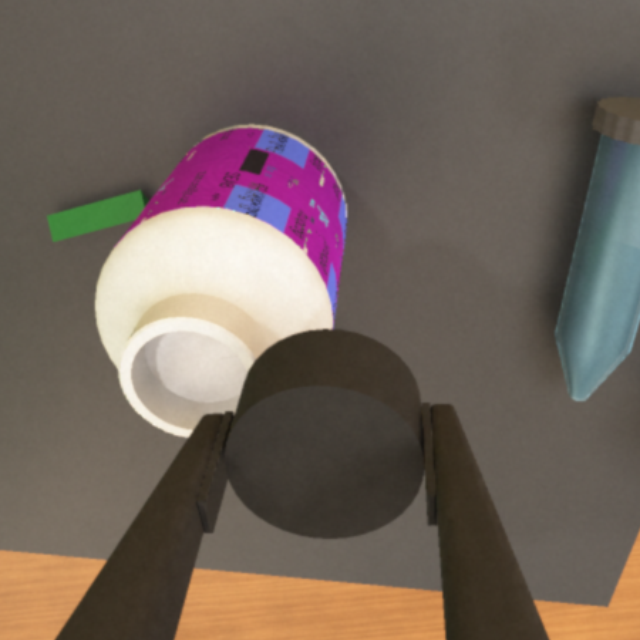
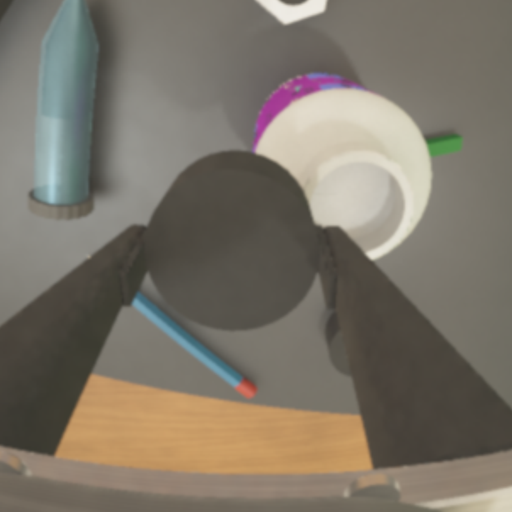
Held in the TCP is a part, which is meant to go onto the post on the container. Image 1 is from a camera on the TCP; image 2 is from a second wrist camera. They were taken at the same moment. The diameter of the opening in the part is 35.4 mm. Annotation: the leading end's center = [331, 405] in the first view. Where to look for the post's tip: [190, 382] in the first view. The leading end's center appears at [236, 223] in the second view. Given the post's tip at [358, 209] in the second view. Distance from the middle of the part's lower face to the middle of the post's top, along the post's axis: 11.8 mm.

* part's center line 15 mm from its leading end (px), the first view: [326, 448]
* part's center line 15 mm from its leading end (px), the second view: [232, 245]
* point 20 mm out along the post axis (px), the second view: [371, 234]
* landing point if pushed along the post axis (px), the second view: [238, 209]
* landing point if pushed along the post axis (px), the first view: [334, 376]
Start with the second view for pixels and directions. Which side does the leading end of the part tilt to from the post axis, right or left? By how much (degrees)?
0.2° left
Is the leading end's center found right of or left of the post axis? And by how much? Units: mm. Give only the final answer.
34 mm left
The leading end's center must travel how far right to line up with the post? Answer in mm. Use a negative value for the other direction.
34
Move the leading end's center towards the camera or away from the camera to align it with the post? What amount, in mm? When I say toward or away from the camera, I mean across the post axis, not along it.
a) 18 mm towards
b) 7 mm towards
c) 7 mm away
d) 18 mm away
c
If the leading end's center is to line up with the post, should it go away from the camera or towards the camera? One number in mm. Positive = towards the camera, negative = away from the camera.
-7
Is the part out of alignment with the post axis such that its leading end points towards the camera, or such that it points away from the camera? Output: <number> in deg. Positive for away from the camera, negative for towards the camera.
0.9
